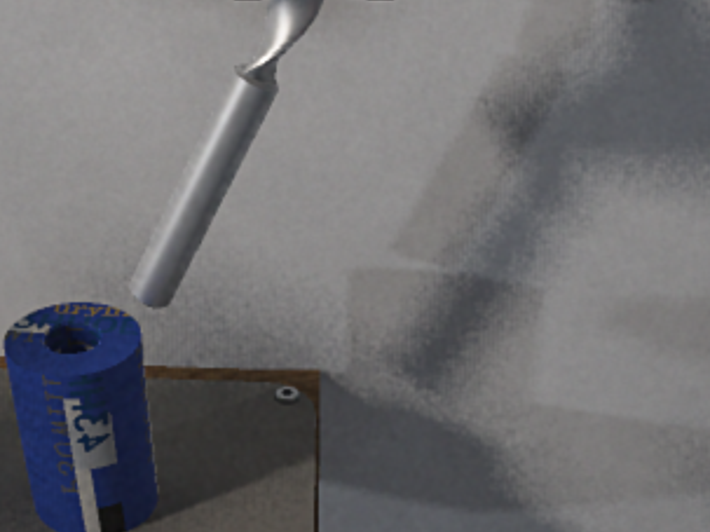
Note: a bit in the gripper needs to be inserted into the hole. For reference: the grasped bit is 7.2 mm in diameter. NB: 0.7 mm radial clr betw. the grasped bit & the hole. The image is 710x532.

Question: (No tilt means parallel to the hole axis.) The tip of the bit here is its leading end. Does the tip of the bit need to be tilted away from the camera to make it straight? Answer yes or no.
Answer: no

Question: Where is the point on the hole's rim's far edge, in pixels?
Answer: [71, 322]

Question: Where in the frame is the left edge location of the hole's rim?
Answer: [44, 339]

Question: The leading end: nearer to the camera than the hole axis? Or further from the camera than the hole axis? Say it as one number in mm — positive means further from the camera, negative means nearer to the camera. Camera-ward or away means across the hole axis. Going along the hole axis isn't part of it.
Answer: 8

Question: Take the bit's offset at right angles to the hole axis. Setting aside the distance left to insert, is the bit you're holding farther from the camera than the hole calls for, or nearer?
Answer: Farther

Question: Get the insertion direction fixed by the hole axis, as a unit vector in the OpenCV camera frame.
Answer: [0.00, 0.97, 0.26]

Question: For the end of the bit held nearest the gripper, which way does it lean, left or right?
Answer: right

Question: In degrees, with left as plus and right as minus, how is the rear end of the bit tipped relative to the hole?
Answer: -25.4°

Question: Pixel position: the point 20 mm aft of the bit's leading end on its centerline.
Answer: [198, 195]

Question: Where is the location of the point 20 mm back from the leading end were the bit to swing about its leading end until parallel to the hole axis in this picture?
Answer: [139, 181]

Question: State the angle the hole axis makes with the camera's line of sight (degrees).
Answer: 58.1°

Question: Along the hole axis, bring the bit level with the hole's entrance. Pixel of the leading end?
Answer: [149, 303]

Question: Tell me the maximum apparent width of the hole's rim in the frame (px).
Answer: 56 px

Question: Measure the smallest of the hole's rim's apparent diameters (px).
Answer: 30 px

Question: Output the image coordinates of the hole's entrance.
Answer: [72, 337]

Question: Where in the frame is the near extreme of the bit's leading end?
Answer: [149, 306]

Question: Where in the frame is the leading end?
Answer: [148, 296]
